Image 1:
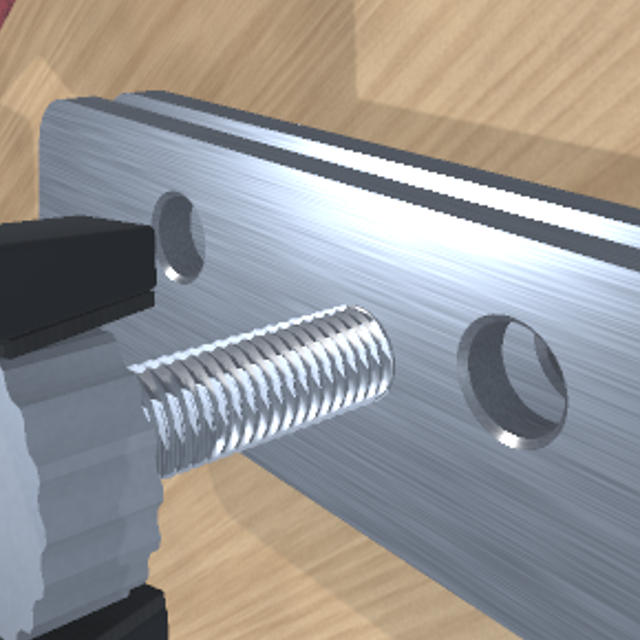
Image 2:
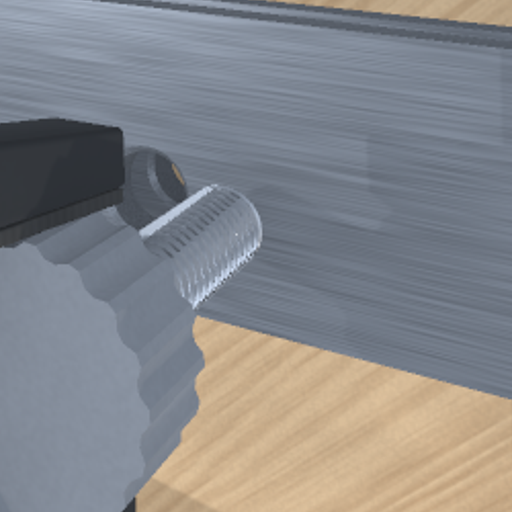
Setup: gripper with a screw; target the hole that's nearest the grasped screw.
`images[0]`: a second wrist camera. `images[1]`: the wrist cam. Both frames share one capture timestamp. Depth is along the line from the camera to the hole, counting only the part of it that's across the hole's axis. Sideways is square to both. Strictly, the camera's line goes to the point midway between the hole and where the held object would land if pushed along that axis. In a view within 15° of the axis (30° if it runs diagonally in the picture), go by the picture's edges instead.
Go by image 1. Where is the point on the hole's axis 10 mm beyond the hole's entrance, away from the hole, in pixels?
[452, 403]
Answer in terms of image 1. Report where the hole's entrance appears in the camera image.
[509, 381]
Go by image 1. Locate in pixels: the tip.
[361, 351]
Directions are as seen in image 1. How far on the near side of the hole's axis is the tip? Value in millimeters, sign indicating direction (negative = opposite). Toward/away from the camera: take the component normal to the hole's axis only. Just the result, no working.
-14.1
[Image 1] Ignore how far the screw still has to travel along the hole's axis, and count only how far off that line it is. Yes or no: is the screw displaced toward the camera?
No
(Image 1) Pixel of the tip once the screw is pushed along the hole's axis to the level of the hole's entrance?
[400, 339]
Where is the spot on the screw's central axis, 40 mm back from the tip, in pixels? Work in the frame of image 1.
[81, 443]
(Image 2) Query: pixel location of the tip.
[225, 224]
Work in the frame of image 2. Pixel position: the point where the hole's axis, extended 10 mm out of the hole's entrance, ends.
[114, 212]
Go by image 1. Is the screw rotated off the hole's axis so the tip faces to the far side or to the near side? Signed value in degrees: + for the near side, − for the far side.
0.0
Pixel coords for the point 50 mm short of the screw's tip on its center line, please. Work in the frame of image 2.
[26, 380]
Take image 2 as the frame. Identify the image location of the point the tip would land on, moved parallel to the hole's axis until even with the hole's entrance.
[243, 210]
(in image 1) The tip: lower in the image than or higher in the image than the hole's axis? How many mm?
Higher, 8.6 mm
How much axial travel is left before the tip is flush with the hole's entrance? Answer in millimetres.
7.0 mm
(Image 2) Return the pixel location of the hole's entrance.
[145, 194]
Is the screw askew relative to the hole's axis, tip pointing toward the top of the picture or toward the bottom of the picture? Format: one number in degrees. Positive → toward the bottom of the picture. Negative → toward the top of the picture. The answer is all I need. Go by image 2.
0.0
